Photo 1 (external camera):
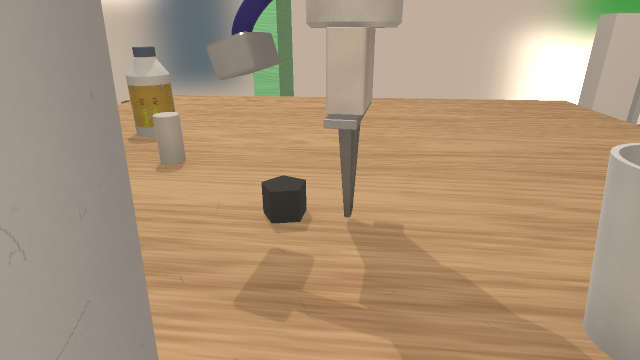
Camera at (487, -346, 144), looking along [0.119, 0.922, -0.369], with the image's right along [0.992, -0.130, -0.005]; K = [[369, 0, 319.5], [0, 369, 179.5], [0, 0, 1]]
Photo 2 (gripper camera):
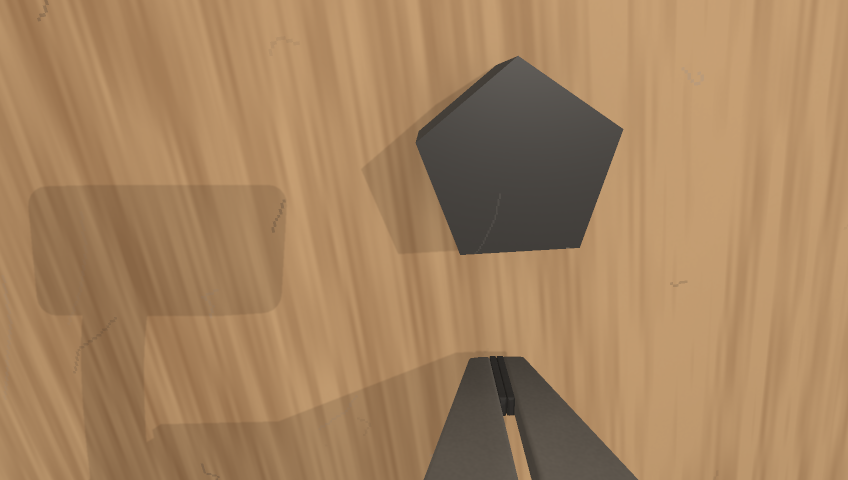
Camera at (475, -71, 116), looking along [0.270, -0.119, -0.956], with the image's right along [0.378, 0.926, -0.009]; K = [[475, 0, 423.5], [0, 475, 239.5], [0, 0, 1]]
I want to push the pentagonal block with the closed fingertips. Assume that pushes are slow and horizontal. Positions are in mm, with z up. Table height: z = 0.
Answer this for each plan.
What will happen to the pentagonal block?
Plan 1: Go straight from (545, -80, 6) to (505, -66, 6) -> It slides along with almost no turn.
